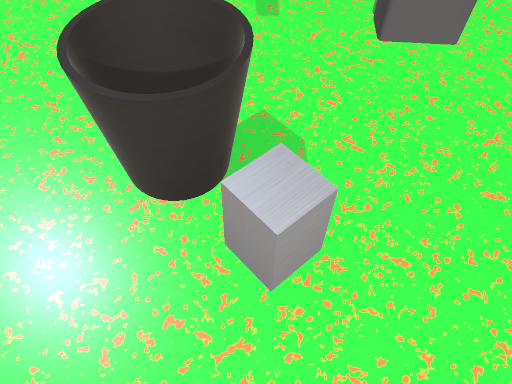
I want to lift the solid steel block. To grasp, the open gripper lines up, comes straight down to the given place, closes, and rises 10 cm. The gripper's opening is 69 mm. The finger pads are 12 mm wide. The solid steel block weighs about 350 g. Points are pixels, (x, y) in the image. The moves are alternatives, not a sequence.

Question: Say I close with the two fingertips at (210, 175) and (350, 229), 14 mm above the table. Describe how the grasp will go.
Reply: A finger hits the cup on the way in.

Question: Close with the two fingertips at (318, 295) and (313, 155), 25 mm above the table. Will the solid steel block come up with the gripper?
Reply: No
